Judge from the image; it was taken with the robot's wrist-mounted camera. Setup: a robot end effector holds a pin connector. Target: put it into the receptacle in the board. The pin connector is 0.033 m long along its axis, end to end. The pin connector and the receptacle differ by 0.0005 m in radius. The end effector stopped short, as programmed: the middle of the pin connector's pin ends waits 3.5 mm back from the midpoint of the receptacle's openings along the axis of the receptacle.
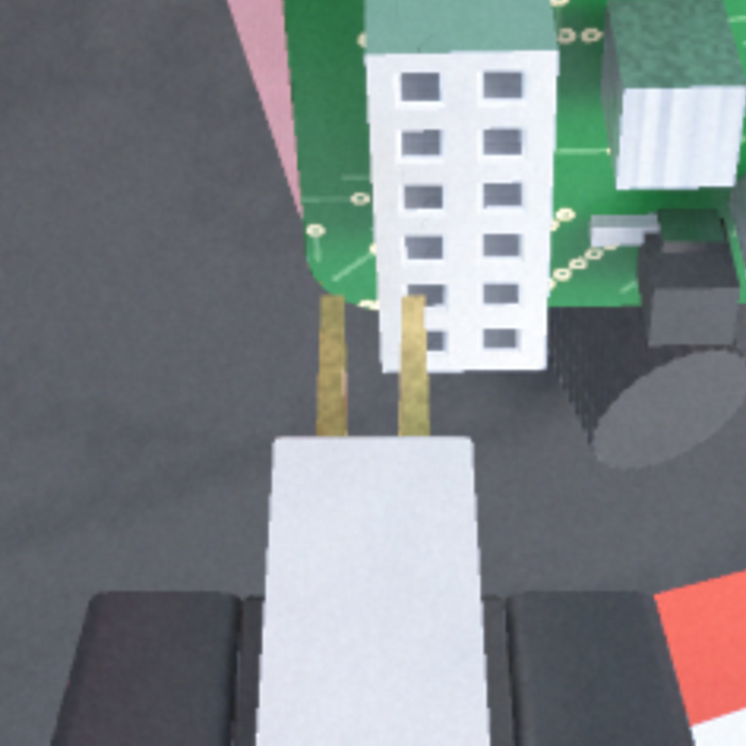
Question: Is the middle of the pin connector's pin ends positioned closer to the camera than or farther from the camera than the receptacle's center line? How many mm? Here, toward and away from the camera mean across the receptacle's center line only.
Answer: 15.3 mm farther
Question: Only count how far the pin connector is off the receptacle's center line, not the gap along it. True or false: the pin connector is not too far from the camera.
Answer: False
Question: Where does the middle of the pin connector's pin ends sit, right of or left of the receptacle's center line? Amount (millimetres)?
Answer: 6.3 mm left
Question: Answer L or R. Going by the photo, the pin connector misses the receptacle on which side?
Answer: L
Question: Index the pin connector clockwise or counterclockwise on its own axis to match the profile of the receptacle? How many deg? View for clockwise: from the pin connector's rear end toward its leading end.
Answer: 2° counterclockwise
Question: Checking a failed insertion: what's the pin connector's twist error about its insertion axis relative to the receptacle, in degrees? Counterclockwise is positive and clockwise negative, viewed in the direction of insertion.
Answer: -2°
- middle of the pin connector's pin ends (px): (373, 417)
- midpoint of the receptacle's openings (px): (462, 225)
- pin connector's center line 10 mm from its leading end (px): (373, 576)
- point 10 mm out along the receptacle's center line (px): (471, 373)
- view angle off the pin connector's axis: 60°
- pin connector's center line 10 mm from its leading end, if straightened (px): (373, 576)
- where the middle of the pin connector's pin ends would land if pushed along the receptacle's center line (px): (373, 367)
